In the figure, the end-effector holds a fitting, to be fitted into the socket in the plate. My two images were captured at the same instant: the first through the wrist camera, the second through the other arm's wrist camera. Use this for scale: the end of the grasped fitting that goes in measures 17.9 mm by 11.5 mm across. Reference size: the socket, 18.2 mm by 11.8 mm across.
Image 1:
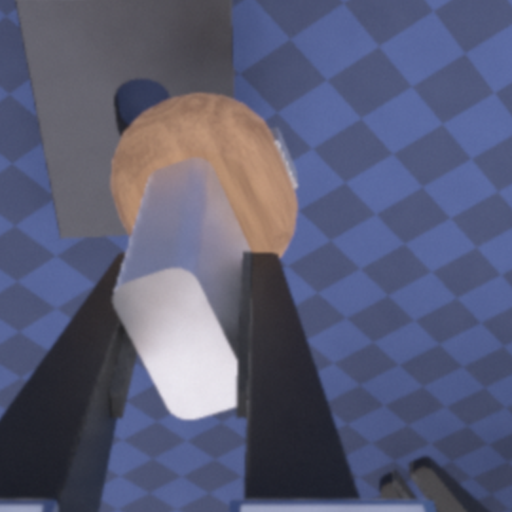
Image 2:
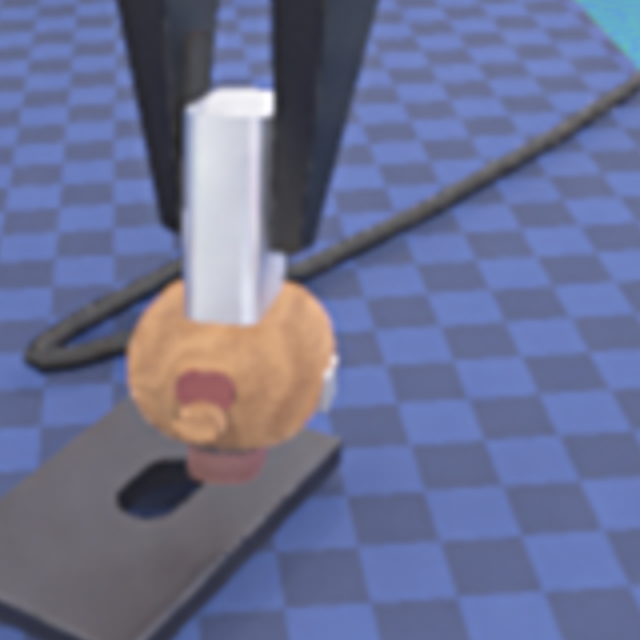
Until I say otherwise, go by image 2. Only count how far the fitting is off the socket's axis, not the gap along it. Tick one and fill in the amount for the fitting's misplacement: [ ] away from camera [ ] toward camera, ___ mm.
Toward camera, 9 mm
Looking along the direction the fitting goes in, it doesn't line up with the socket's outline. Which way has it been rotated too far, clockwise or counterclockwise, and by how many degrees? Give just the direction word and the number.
counterclockwise 21
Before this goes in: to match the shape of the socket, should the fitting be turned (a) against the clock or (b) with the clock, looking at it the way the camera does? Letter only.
b
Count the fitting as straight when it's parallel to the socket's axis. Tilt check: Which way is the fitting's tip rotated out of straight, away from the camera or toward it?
The tip is rotated 12° toward the camera.
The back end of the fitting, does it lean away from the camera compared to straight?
Yes
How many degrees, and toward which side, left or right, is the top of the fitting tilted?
4 degrees, right
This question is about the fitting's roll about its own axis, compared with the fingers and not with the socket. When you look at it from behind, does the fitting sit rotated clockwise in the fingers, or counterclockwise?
counterclockwise
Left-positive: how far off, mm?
-11 mm
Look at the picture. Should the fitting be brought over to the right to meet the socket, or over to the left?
left
